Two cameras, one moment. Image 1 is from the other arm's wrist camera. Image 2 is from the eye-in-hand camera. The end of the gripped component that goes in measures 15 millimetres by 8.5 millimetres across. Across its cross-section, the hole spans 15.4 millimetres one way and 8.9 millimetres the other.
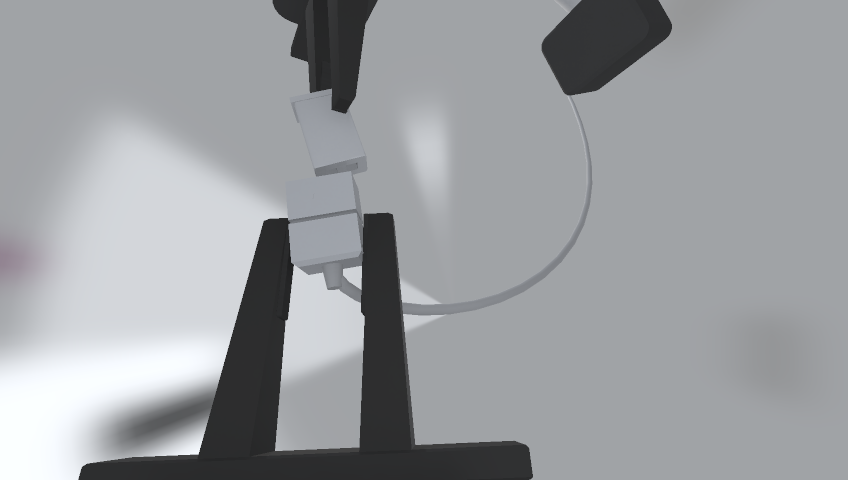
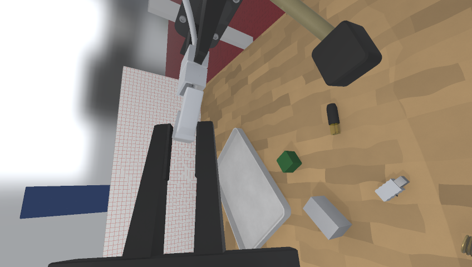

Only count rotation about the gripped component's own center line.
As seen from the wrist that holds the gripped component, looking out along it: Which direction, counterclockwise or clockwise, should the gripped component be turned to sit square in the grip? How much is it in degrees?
22° counterclockwise
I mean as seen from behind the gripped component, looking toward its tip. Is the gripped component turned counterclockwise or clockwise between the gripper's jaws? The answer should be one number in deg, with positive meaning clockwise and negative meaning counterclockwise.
22
